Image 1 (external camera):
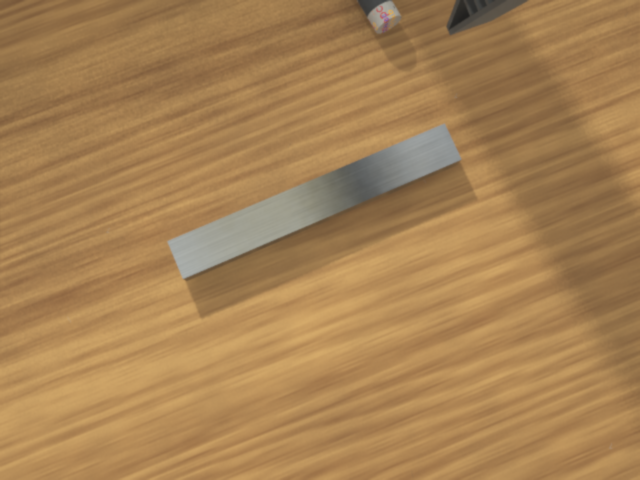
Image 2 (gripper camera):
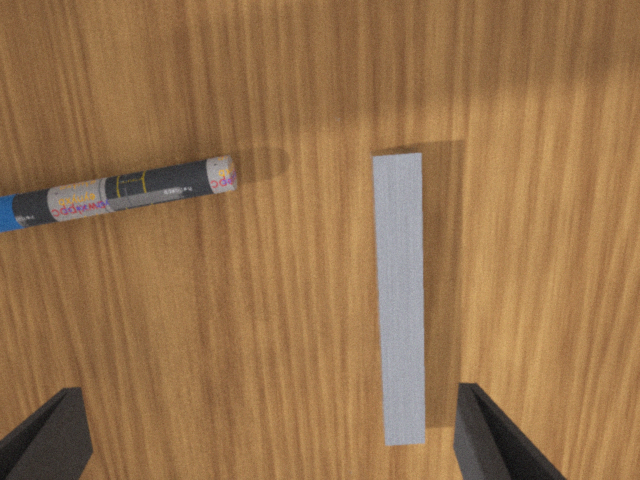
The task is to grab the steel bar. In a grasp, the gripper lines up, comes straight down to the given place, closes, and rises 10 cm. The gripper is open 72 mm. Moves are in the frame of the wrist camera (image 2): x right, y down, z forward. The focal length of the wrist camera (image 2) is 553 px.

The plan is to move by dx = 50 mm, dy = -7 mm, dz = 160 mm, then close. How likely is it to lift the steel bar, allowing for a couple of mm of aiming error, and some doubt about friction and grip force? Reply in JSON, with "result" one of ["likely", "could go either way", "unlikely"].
{"result": "could go either way"}
